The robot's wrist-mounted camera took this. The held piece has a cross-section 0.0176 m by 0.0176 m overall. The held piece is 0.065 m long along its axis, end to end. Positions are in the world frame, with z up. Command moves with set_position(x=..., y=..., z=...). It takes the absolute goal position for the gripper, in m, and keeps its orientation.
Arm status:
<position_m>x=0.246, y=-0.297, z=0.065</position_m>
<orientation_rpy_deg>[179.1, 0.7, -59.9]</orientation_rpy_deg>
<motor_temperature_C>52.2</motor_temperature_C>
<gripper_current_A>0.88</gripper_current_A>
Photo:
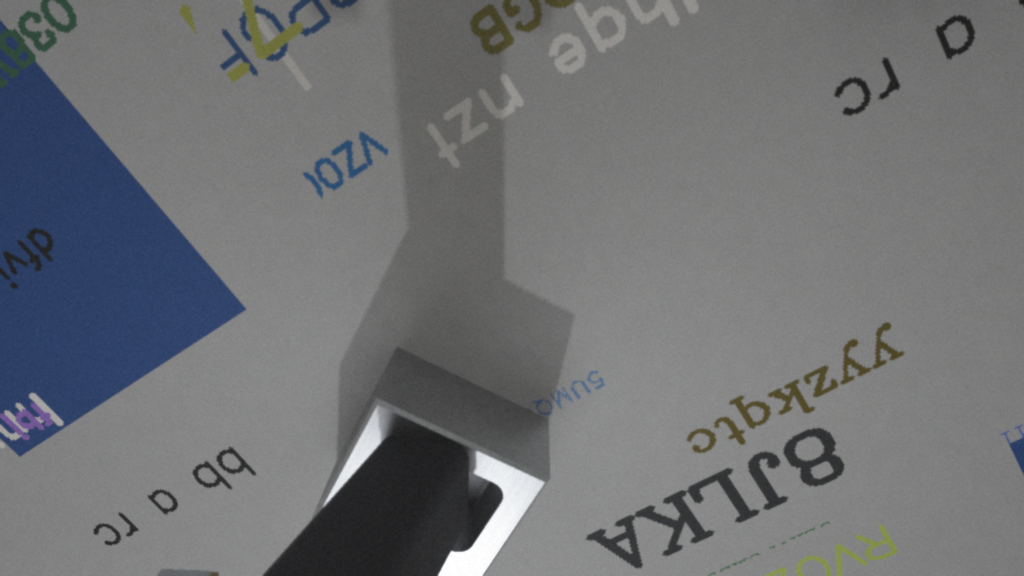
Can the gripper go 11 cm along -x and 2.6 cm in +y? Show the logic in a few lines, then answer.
Now at x=0.246, y=-0.297, z=0.065
Move by x=-0.110, y=0.026, z=0.000
x: 0.246 - 0.110 = 0.136
y: -0.297 + 0.026 = -0.271
z: 0.065 + 0.000 = 0.065
So: set_position(x=0.136, y=-0.271, z=0.065)
